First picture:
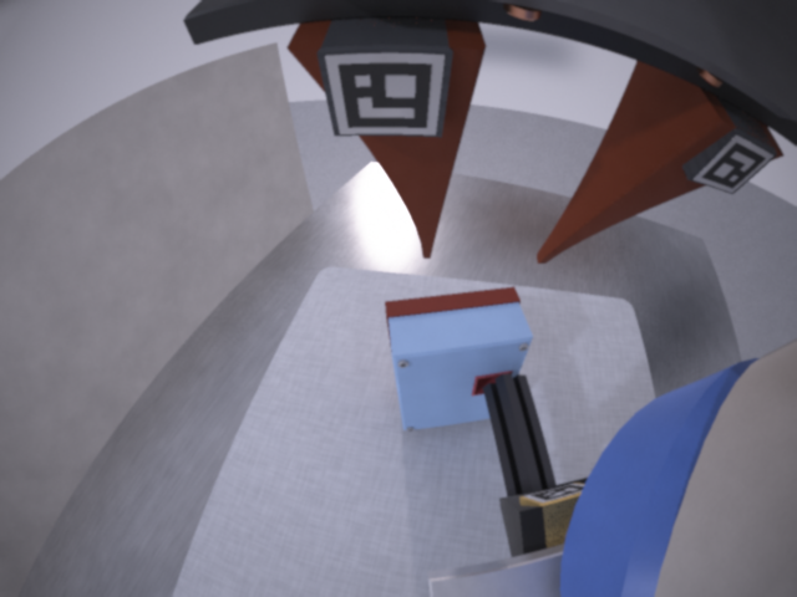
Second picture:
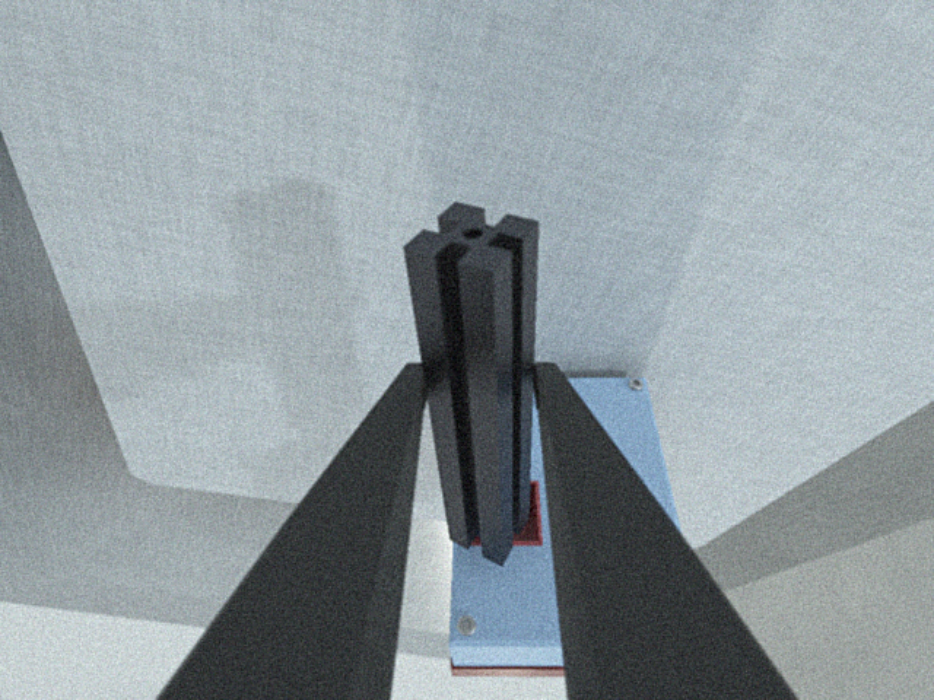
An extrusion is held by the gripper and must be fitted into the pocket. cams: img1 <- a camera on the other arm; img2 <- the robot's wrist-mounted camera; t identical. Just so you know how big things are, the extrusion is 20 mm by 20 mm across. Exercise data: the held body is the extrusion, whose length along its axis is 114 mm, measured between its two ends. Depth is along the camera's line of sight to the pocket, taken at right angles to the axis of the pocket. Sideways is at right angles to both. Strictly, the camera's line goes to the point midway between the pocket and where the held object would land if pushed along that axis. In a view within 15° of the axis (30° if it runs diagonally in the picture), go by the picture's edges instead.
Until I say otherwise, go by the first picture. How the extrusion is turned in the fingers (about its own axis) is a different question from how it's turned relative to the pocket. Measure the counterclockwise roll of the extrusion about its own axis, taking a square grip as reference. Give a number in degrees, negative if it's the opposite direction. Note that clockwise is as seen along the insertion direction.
-29
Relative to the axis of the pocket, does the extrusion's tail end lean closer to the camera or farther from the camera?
farther
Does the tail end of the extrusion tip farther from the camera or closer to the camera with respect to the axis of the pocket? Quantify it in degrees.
7° farther
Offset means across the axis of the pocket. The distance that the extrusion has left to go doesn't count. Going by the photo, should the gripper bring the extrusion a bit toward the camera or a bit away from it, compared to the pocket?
A bit away from the camera, 5.8 mm.
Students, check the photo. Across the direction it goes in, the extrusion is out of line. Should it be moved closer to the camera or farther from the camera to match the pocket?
Farther
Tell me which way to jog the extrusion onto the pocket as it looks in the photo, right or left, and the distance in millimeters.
Left, 8.1 millimeters
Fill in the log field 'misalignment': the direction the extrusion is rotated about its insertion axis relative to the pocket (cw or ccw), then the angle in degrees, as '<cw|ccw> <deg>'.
cw 29
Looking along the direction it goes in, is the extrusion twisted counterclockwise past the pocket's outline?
No.
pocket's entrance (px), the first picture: (491, 384)
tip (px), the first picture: (504, 381)
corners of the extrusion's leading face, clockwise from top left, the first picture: (482, 387), (502, 373), (525, 375), (505, 388)
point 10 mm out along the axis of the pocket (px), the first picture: (495, 398)
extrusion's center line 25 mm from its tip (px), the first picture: (514, 418)
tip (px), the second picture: (489, 529)
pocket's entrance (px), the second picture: (506, 511)
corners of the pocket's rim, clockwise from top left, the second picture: (476, 483), (535, 483), (539, 540), (476, 540)
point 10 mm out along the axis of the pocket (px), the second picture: (507, 498)
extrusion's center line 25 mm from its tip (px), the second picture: (487, 487)
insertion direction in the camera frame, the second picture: [0.03, 0.64, 0.77]
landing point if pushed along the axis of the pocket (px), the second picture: (489, 532)
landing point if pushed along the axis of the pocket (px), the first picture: (502, 377)
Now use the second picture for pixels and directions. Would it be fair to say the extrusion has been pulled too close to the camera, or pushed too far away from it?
pulled
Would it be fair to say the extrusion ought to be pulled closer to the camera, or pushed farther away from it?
pushed
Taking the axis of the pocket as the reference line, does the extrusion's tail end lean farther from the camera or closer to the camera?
farther
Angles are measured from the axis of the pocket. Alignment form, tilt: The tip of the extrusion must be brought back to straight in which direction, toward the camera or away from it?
The tip must be brought back 7° away from the camera.
